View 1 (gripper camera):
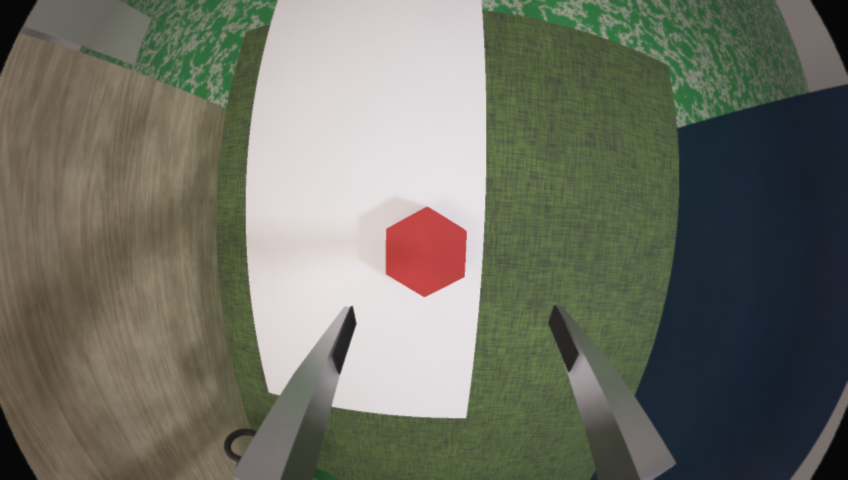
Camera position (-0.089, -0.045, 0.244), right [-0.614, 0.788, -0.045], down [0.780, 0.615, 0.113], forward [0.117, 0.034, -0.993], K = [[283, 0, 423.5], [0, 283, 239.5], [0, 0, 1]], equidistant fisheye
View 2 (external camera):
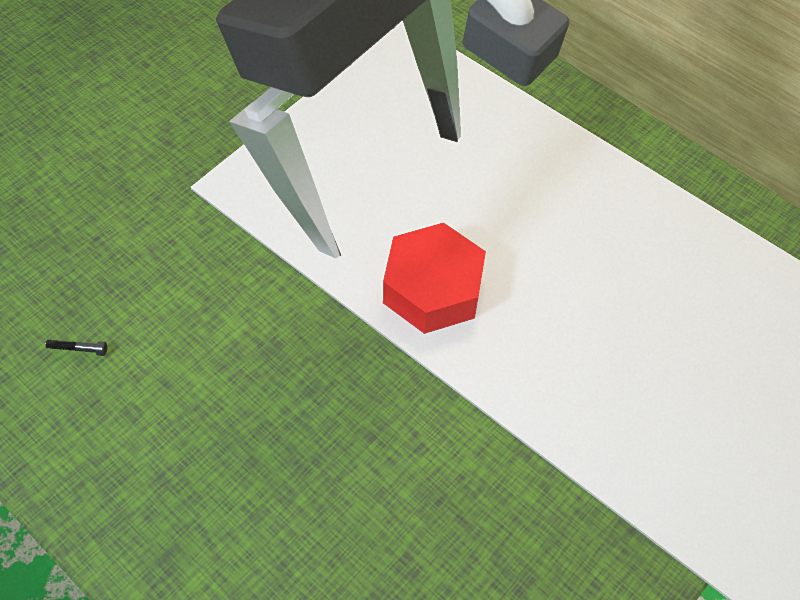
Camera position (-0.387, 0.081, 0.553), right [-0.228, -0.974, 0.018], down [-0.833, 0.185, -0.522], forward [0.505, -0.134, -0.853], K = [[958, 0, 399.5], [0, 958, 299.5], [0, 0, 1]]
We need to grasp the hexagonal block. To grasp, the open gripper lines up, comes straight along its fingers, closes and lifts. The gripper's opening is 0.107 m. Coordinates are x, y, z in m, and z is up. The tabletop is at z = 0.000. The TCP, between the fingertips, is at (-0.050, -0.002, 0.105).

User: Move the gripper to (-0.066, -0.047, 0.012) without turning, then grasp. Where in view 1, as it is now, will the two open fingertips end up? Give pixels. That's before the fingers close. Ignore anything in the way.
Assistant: (354, 227) and (481, 228)

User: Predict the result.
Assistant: It's held firmly, and lifts cleanly.
